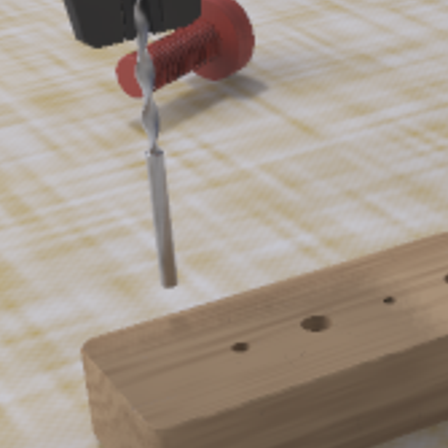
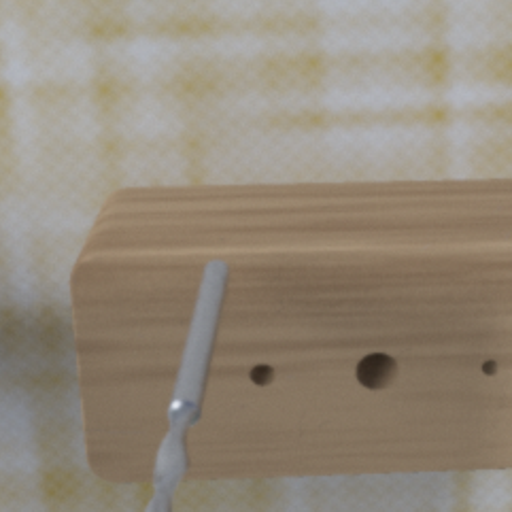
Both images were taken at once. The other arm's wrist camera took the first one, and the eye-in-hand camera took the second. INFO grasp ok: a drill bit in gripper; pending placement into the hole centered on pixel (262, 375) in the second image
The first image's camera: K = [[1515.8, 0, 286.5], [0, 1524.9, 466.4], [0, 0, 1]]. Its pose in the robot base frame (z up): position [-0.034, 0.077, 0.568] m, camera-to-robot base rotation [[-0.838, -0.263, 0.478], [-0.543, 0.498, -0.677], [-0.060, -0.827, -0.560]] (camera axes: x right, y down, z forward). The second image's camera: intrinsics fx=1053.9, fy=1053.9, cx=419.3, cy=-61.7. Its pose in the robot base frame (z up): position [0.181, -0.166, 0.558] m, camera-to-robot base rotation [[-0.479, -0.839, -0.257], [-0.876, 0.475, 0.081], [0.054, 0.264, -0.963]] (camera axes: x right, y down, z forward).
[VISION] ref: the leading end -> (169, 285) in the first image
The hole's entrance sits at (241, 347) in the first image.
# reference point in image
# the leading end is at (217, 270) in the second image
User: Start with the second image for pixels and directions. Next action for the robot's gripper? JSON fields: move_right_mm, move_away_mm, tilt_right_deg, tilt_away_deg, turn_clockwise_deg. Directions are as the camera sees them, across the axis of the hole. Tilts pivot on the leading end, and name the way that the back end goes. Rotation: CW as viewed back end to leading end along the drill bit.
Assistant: {"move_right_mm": 8.0, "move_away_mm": 18.1, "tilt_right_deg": 0, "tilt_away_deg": 0, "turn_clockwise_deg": 0}
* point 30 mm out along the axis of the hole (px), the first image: (227, 188)
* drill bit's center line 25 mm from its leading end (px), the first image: (154, 155)
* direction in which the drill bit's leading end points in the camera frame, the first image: [0.06, 0.83, 0.56]
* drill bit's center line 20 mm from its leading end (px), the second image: (192, 377)
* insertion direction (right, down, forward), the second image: [-0.05, -0.26, 0.96]
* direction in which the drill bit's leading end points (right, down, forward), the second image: [-0.05, -0.26, 0.96]
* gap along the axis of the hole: 5.2 mm
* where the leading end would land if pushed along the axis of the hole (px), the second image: (222, 247)
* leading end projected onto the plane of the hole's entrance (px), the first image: (172, 310)

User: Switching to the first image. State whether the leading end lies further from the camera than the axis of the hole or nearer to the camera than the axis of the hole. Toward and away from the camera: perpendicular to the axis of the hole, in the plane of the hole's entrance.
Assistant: further
